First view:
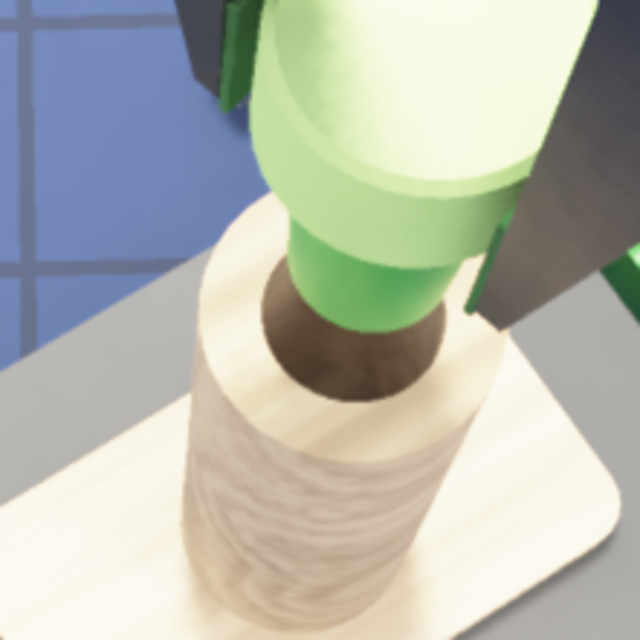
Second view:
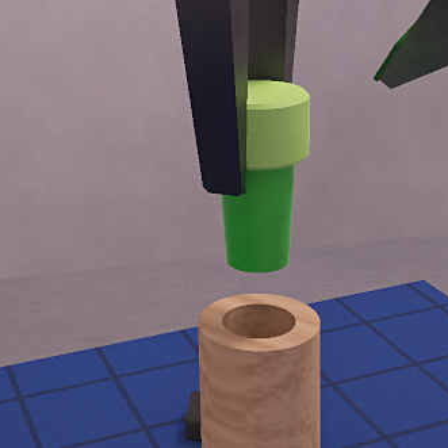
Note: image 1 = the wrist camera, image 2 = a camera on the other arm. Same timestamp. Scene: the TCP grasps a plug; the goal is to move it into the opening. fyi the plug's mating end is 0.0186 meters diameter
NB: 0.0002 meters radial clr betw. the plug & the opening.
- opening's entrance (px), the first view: (353, 314)
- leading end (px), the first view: (371, 252)
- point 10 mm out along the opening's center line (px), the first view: (363, 278)
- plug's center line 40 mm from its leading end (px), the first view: (427, 57)
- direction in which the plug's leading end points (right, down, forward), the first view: [0.00, 0.30, 0.95]
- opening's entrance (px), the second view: (258, 320)
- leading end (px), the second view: (257, 259)
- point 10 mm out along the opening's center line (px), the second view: (258, 284)
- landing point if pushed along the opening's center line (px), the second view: (258, 320)
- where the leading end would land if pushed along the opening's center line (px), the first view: (353, 315)

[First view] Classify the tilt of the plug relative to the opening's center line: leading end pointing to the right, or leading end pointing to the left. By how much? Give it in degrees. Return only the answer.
0 degrees

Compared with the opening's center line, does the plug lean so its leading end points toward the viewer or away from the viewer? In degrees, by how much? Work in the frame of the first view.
0 degrees

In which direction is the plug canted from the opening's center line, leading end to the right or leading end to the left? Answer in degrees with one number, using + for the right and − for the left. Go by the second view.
0
